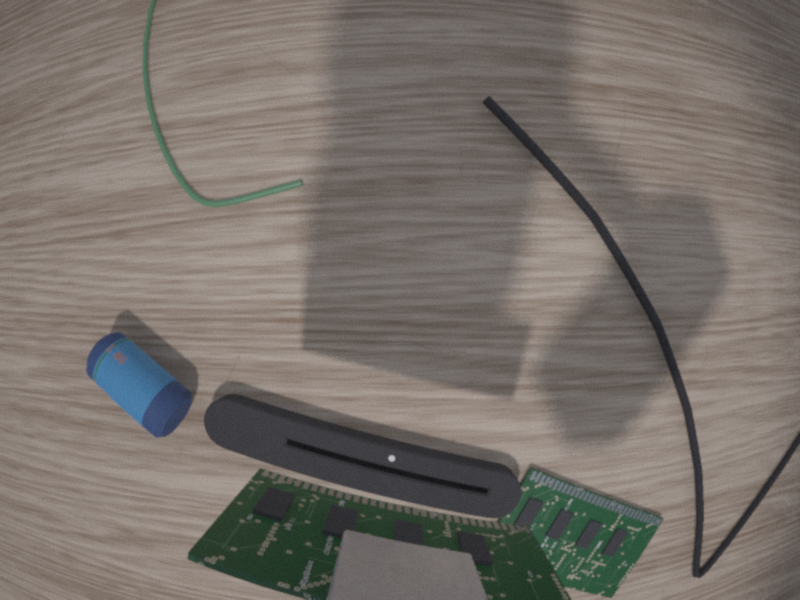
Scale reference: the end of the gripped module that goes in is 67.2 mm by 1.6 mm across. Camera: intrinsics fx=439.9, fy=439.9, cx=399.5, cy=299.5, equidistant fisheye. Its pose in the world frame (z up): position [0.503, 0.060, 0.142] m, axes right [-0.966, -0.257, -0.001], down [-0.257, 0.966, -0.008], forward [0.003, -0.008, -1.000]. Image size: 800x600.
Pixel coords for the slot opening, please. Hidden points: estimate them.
(388, 470)

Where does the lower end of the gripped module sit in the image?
(396, 506)

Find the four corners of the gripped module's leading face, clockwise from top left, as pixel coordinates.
(265, 469), (524, 525), (522, 530), (264, 474)

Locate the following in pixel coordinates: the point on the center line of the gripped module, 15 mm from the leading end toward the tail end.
(395, 537)

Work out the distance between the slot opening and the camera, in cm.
14.3 cm

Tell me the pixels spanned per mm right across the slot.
3.1

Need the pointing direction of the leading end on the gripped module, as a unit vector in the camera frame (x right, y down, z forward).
[0.00, 0.01, 1.00]

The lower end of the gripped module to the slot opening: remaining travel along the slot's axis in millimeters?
36.7 mm

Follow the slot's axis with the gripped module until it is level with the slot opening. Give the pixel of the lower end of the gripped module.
(397, 455)

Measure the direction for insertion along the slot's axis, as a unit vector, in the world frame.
[0.00, 0.00, -1.00]

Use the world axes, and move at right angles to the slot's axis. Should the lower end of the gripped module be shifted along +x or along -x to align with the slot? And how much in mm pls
+x, 1.5 mm

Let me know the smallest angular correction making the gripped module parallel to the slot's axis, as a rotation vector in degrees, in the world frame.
[0, 0, 0]

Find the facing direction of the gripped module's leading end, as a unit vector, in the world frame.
[0.00, 0.00, -1.00]

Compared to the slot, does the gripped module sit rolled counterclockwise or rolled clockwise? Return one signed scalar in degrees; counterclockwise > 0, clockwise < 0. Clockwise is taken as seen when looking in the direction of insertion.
+1.1

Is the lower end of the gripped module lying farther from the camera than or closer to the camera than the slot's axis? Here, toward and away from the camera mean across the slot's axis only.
closer

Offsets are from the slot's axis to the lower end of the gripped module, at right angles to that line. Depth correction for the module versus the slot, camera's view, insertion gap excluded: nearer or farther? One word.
farther

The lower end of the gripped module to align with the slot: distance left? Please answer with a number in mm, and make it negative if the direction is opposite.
+2.7

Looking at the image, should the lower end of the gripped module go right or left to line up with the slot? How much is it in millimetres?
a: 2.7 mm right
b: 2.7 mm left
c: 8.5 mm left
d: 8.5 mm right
b

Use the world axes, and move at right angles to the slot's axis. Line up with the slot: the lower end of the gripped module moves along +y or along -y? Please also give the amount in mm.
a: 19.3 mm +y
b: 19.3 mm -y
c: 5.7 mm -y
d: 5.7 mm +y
d
